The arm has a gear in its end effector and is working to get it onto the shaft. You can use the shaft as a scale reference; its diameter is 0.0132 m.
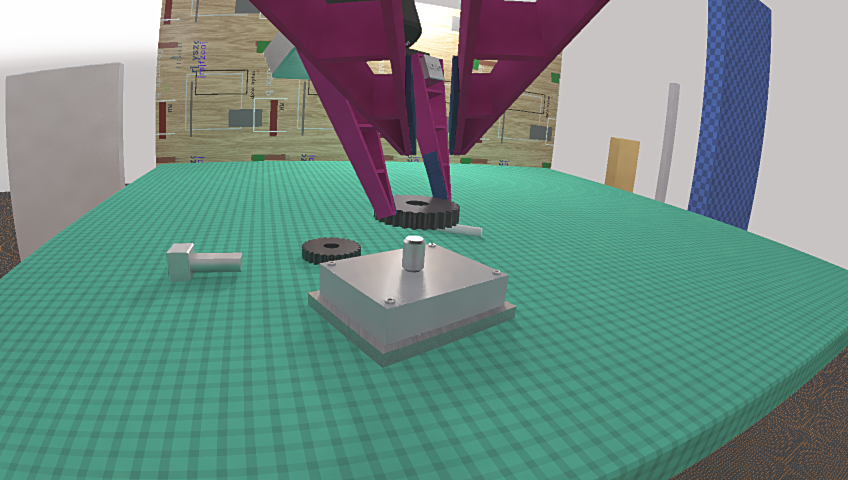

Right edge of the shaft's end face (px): [423, 238]
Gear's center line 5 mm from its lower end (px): [416, 210]
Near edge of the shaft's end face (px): [414, 240]
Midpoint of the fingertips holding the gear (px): [417, 209]
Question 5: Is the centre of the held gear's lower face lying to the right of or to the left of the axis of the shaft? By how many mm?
0 mm
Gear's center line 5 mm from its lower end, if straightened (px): [416, 210]
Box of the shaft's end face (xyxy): [406, 236, 423, 240]
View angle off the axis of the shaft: 73°
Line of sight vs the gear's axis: 76°
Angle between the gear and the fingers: 22°
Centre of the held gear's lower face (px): [416, 218]
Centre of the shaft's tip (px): [414, 238]
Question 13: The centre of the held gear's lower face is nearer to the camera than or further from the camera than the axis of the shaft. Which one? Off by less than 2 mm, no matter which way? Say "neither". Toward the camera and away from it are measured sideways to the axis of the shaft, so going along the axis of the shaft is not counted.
neither
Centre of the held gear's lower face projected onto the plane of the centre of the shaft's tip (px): [414, 238]
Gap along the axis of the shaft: 12 mm
